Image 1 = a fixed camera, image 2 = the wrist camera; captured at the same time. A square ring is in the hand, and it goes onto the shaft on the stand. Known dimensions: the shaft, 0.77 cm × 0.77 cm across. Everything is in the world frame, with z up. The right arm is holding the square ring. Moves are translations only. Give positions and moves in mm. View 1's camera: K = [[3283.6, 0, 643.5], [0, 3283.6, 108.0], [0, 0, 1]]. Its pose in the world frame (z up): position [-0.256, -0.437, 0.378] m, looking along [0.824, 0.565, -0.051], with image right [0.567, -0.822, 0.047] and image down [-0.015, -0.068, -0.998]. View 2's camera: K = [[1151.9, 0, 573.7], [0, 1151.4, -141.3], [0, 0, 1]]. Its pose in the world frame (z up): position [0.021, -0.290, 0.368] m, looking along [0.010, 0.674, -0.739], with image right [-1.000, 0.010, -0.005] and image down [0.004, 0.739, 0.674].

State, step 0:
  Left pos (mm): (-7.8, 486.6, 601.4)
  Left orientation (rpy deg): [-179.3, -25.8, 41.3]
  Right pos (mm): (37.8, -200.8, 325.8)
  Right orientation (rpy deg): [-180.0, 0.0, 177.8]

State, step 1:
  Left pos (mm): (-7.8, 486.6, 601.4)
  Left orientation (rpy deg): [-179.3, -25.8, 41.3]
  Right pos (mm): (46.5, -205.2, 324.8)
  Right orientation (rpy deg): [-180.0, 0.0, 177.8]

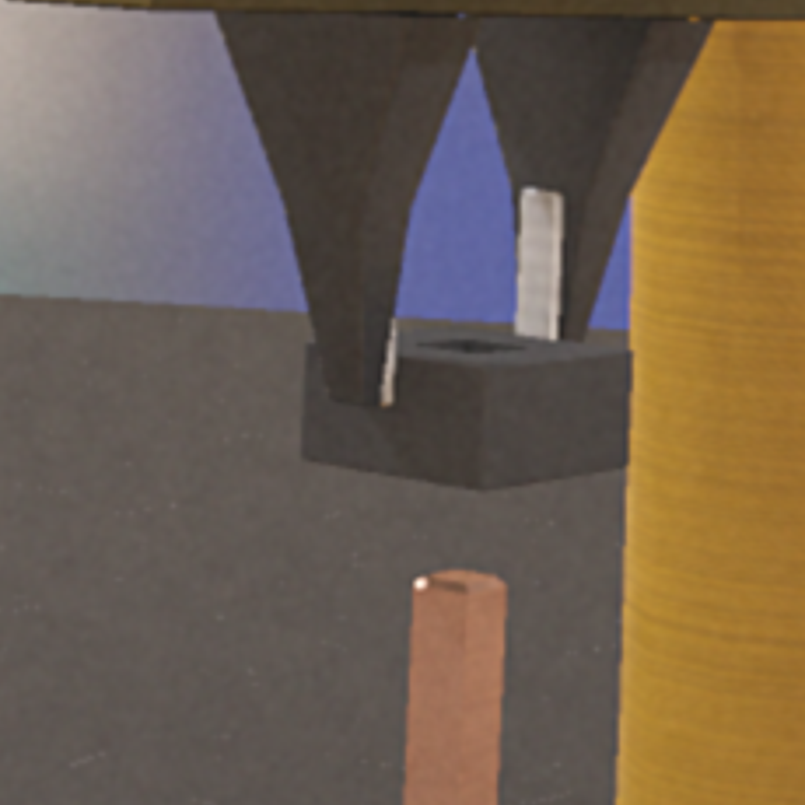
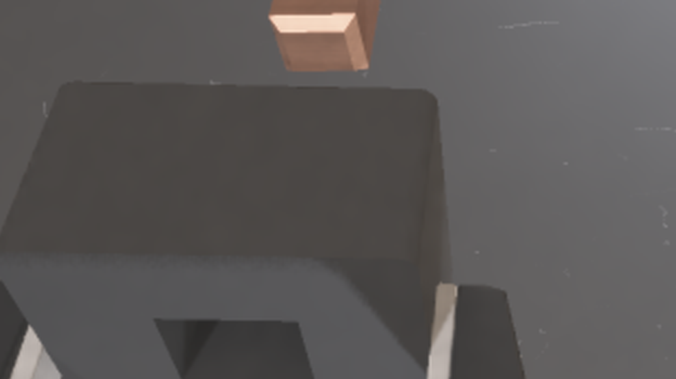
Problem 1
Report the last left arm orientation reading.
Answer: [-179.3, -25.8, 41.3]
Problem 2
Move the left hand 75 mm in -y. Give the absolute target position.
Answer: (-7.8, 411.6, 601.4)
